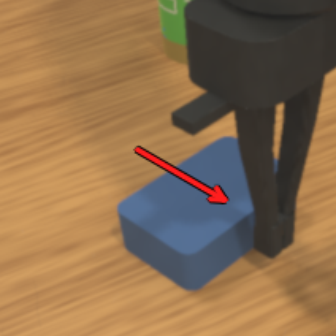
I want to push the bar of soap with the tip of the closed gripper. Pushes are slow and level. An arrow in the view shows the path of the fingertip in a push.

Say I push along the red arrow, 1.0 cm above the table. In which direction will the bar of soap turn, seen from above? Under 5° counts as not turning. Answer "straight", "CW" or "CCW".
CW
